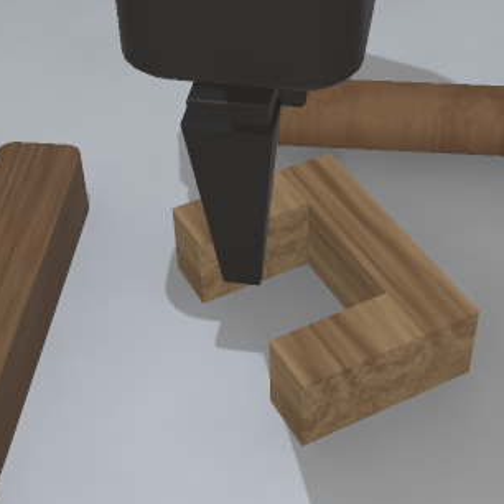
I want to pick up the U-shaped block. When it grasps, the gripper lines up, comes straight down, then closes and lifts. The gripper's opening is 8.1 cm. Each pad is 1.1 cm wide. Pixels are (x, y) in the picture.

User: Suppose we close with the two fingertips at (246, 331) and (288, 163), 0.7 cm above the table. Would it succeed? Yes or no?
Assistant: Yes
